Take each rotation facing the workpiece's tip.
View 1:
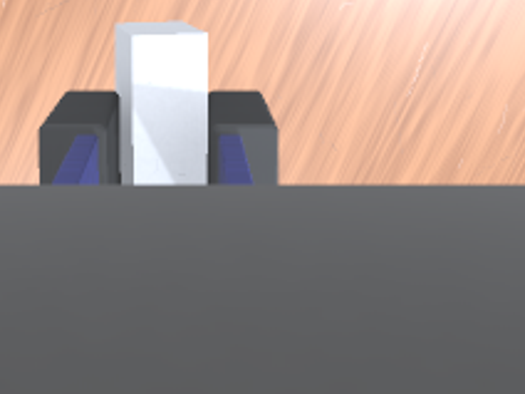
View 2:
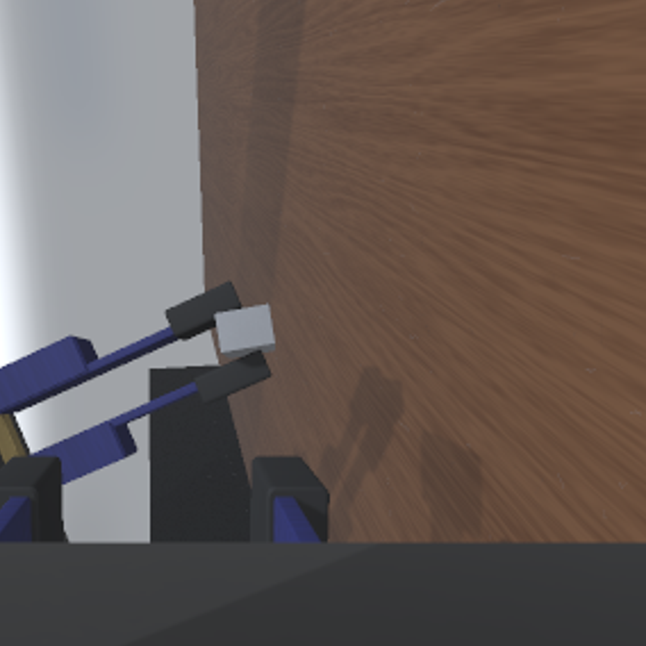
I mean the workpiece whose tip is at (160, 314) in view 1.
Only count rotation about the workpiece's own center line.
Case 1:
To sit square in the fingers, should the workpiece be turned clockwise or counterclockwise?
Counterclockwise

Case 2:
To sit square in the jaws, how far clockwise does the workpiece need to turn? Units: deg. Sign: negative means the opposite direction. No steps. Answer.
-14
